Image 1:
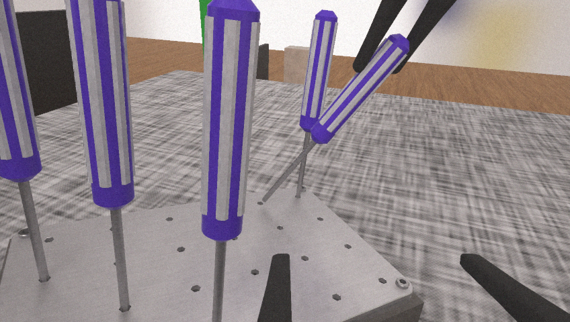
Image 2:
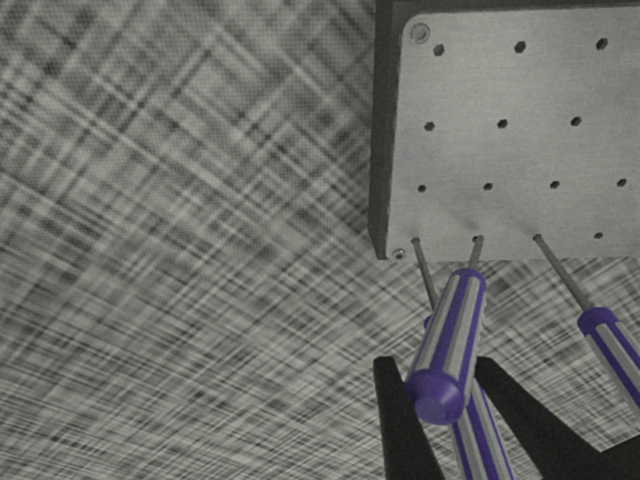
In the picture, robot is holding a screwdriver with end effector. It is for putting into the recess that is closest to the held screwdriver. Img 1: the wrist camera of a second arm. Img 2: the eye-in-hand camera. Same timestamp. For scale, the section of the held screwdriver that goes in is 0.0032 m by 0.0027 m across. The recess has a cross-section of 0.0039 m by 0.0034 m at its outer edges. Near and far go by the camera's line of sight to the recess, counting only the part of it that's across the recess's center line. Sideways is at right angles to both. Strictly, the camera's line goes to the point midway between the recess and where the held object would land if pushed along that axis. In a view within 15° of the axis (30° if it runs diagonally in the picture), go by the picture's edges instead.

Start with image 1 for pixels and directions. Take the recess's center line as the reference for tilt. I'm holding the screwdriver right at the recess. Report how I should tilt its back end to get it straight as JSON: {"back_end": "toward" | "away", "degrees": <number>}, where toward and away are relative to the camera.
{"back_end": "away", "degrees": 4}
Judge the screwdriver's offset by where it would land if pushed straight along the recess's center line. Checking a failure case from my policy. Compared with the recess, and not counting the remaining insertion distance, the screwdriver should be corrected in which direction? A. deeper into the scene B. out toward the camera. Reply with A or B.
A
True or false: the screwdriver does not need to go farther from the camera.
False
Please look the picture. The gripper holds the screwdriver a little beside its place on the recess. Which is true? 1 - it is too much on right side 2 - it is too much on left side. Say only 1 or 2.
1
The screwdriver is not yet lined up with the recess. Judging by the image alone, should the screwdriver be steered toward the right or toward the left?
Toward the left
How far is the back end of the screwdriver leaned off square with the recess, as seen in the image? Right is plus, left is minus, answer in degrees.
29°
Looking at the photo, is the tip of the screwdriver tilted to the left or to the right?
To the left.
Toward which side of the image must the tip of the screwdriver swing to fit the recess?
Right
